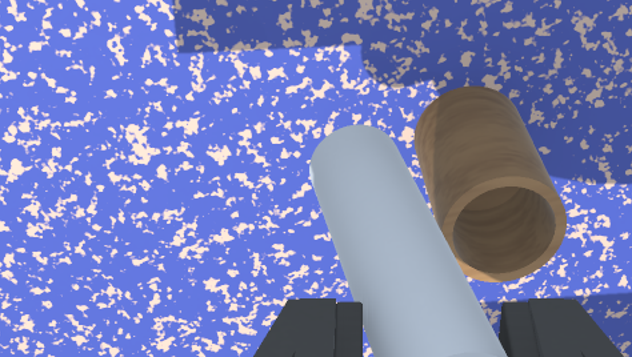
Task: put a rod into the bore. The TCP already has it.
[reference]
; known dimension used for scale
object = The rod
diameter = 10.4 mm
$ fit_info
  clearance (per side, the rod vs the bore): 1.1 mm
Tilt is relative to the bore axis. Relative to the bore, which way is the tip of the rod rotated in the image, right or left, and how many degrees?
Left, 7 degrees
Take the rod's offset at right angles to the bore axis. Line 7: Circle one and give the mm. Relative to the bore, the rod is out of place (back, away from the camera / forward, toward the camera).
Forward, toward the camera, 15 mm
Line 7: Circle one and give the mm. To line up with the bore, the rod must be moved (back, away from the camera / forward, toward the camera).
Back, away from the camera, 15 mm
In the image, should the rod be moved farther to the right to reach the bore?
Yes
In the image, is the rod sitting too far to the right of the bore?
No
